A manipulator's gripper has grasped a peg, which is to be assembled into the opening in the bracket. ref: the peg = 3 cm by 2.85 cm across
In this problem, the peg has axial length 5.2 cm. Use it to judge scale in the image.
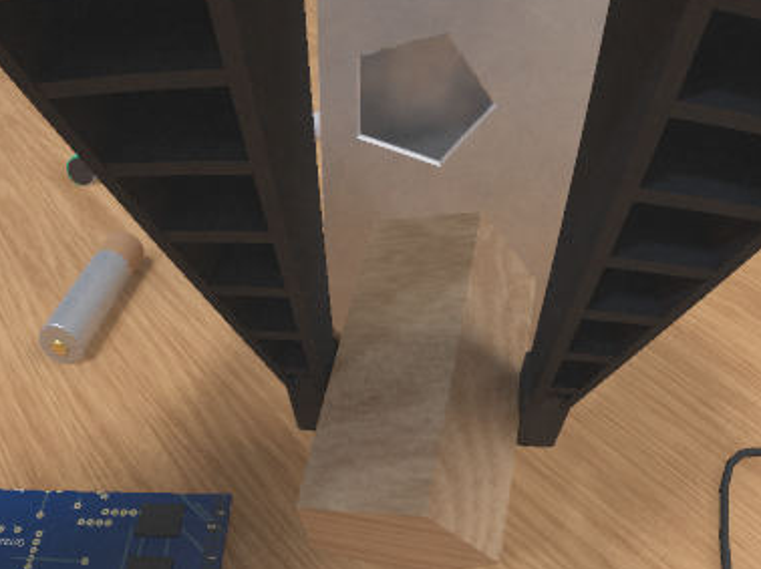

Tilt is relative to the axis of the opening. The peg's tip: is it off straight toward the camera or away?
Toward, by 18°.
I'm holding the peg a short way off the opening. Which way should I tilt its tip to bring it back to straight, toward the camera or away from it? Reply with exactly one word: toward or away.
away
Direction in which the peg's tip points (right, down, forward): [0.18, -0.89, 0.42]
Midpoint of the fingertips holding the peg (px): [427, 418]
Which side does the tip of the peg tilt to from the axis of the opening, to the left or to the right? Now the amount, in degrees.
Right, 5 degrees
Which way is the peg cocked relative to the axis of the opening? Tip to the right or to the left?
Right
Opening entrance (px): [419, 100]
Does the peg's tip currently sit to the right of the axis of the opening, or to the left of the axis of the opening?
Right
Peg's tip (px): [447, 266]
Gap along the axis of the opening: 44.4 mm
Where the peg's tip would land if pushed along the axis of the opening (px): [452, 163]
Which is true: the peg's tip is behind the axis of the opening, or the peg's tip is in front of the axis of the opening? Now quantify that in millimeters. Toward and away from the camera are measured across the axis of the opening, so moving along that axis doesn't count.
Behind, 14.7 mm
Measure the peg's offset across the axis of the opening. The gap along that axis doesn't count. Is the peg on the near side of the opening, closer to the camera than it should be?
No
